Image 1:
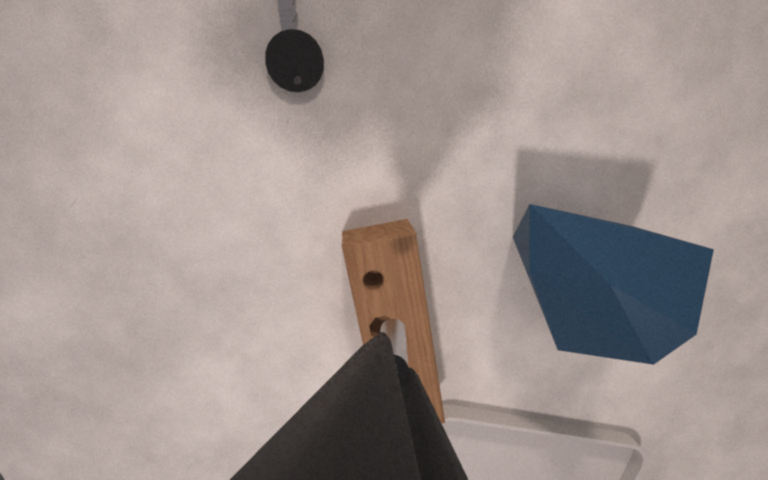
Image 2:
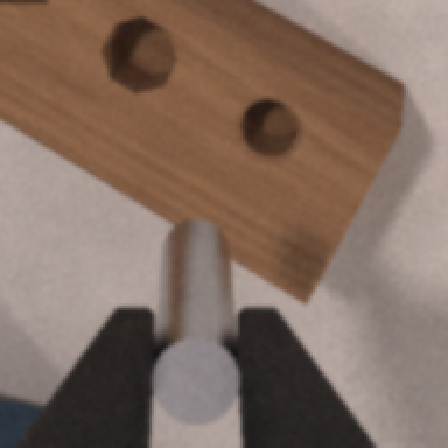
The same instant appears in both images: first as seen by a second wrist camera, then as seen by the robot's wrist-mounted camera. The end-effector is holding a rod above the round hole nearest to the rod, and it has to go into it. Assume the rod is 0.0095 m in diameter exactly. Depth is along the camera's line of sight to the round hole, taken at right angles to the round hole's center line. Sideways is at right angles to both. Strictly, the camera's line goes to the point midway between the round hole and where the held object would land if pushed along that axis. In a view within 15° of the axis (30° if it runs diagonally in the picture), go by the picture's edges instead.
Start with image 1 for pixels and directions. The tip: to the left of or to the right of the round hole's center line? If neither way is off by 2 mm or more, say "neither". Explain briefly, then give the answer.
Tip at [393, 330], round hole at [373, 281]
Gap along the axis ≈ 45.2 mm
Pushed straight in, it lands at [382, 283]
Its miss has a component of 8.0 px right
Scale that way ≈ 2.08 px/mm
Offset = 8.0 / 2.08 = 3.8 mm
Answer: right

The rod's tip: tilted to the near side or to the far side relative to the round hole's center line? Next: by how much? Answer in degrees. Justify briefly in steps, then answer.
Tip at [393, 330]
10 mm back along its center line: [392, 340]
If it were straight, that would be at [396, 345]
The difference has a component of 4.4 px to the near side
At about 2.5 px/mm, that's 4.4 / 2.5 = 1.8 mm
Its back end leans asin(1.8 / 10) = 10° that way, so its tip points to the far side
Answer: far side, 10°

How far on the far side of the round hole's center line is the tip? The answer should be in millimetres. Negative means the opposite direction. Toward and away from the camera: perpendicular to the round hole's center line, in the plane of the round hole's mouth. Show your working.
Image 1: tip at [393, 330], round hole at [373, 281]
Image 2: tip at [196, 254], round hole at [267, 129]
Let g be the gap along the axis, d the offset away from image 1's camera, and s the offset to the right in image 1
s ≈ 3.9 mm
In image 1 it looks 19.5 mm out along the axis: 0.39 g + 0.92 d - 0.02 s = 19.5
In image 2 it looks -2.3 mm across the axis (right is positive): -1.0 d - 0.06 s = -2.3
Solving: g = 45.3 mm, d = 2.1 mm
Answer: 2.1

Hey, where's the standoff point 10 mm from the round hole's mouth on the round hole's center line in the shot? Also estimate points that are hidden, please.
[375, 289]

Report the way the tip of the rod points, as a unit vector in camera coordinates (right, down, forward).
[0.03, -0.14, 0.99]

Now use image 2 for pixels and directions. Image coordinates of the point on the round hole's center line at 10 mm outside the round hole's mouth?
[259, 149]

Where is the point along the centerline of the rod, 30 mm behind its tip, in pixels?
[196, 372]

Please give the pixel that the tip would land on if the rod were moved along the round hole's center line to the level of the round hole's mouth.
[247, 143]
